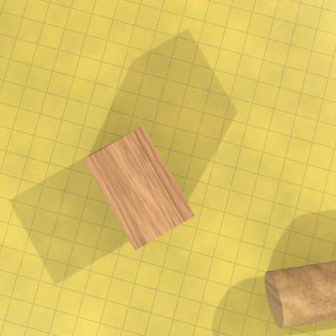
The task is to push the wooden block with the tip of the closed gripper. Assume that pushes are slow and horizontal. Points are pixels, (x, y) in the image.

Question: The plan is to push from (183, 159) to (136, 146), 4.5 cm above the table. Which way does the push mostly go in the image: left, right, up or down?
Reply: left

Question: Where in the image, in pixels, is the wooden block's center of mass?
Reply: (137, 184)

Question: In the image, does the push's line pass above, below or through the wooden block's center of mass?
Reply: Above it

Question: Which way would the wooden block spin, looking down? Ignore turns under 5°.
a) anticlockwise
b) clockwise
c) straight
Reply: a
